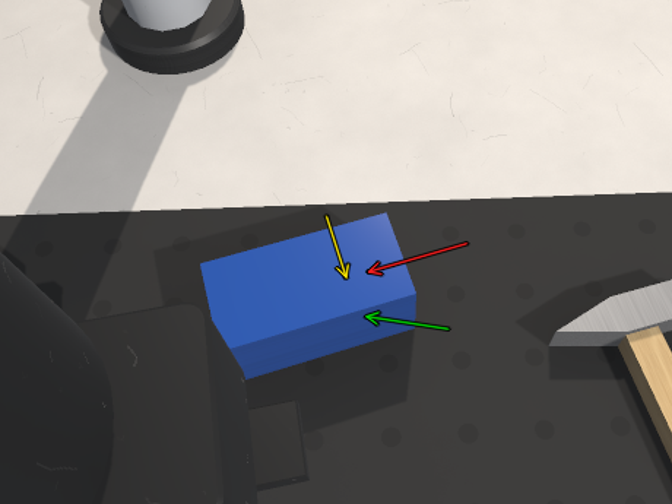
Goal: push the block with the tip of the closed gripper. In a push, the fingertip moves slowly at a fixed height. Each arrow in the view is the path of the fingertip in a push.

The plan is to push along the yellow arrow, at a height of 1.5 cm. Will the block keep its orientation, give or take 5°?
No.
